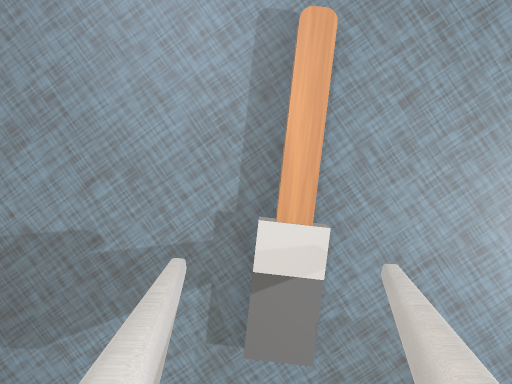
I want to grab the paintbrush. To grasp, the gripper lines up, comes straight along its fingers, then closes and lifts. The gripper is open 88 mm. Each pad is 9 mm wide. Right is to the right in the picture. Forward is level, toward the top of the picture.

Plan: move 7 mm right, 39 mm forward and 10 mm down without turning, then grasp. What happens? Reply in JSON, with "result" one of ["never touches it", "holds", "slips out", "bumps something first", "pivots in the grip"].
{"result": "never touches it"}
